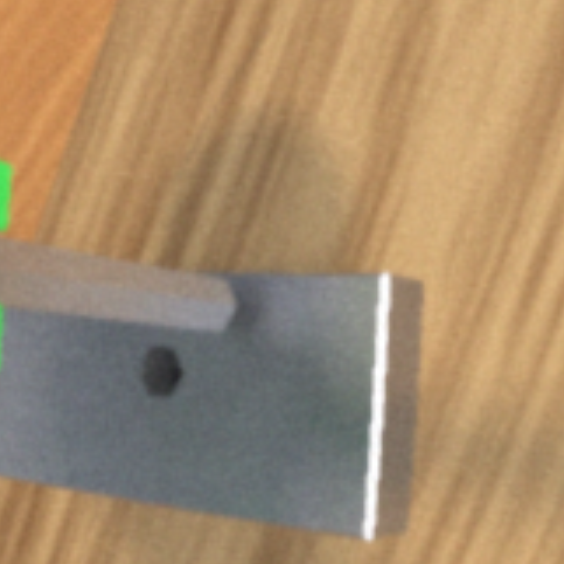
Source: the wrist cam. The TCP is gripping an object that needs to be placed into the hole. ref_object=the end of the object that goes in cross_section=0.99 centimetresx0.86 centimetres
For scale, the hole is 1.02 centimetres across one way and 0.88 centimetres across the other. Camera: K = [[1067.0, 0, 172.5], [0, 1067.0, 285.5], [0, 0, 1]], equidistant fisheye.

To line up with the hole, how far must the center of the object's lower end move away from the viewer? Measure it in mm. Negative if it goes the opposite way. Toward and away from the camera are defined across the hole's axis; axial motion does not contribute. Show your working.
Leading end at [213, 305], hole at [160, 372]
Gap along the axis ≈ 4.6 mm
Pushed straight in, it lands at [229, 307]
Its miss has a component of 63.1 px toward the viewer
Scale that way ≈ 4.65 px/mm
Offset = 63.1 / 4.65 = 13.6 mm
Answer: 13.6

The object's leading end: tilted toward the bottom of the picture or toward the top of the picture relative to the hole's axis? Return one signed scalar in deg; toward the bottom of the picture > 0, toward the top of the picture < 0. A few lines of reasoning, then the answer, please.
Leading end at [213, 305]
30 mm back along its center line: [99, 288]
If it were straight, that would be at [95, 290]
The difference has a component of 2.9 px toward the top of the picture
At about 6.9 px/mm, that's 2.9 / 6.9 = 0.4 mm
Its tail end leans asin(0.4 / 30) = 1° that way, so its leading end points toward the bottom of the picture
Answer: 1

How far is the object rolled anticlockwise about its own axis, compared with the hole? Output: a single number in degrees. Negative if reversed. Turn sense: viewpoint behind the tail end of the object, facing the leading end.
0

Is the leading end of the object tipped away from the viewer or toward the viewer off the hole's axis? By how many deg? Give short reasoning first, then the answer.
If it were straight, the object would be seen about 35° from end-on
It's seen about 34° from end-on
Its tail end leans 35 - 34 = 1° toward the viewer, so its leading end points away from the viewer
Answer: 1 deg away

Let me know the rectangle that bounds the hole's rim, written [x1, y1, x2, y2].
[139, 346, 182, 397]

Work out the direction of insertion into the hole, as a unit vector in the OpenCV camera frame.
[0.60, 0.09, 0.80]

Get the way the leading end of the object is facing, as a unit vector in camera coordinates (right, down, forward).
[0.58, 0.10, 0.81]
